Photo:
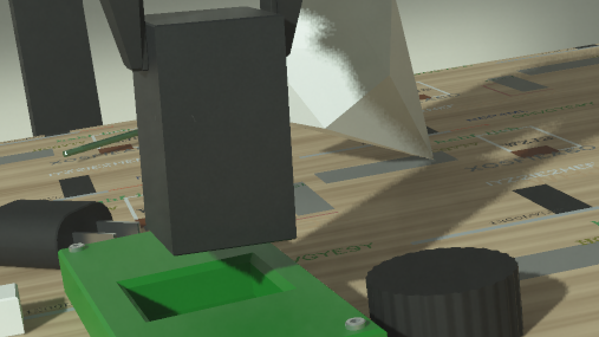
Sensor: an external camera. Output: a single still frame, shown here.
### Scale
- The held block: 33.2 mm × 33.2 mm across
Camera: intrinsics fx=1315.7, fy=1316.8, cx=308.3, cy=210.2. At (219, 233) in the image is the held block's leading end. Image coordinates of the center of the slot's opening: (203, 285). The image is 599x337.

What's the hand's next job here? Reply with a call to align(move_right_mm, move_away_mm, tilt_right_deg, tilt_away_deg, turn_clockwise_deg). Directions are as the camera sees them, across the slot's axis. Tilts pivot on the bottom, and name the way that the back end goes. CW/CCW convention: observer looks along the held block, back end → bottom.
align(-6.3, -1.4, -4, -1, 0)

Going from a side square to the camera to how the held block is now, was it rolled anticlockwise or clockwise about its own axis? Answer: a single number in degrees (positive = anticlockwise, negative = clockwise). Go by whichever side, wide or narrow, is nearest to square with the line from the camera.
14
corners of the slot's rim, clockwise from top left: (124, 282), (248, 255), (287, 288), (151, 318)
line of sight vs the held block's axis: 76°
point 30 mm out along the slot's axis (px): (186, 177)
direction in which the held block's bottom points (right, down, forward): [0.05, 0.97, 0.24]
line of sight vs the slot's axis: 73°
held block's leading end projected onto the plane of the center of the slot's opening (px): (226, 279)
